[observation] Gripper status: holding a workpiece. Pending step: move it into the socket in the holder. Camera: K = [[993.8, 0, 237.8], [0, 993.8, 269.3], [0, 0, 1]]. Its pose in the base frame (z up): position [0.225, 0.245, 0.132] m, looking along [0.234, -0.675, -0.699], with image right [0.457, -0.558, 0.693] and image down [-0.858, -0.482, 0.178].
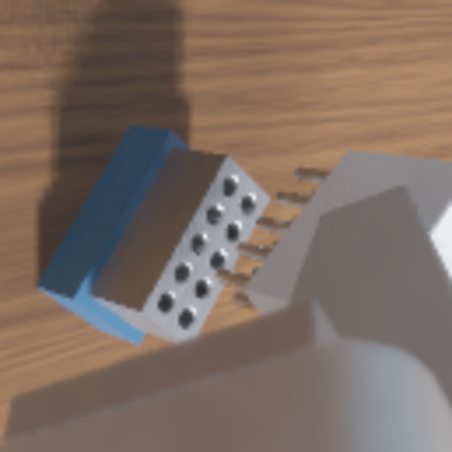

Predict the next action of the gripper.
Roll the workpiece 12° anticlockwise, as seen from its back end. Shift the workpiece 4.5 mm toward the bottom of the picture and 1.4 mm nearer to the camera. Then slide it straight in.
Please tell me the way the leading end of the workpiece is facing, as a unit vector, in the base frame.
[0.00, 0.00, -1.00]
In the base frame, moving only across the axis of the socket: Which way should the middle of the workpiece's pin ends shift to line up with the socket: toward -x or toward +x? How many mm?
-x, 4.7 mm
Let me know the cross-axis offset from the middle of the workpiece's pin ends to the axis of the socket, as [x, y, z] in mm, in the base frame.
[-4.7, -0.3, 0.0]
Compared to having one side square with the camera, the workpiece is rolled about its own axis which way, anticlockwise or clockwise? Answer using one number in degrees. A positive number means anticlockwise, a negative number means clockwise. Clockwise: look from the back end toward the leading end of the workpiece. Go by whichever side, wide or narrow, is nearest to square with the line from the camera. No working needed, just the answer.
-35
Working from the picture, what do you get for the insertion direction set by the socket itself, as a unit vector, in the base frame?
[0.00, 0.00, -1.00]
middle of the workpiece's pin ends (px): (268, 234)
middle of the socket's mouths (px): (209, 252)
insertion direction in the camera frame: [-0.69, -0.18, 0.70]
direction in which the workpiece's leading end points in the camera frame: [-0.69, -0.17, 0.70]
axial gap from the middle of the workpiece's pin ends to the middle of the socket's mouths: 10.0 mm
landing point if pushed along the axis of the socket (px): (222, 224)
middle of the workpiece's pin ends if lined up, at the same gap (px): (255, 263)
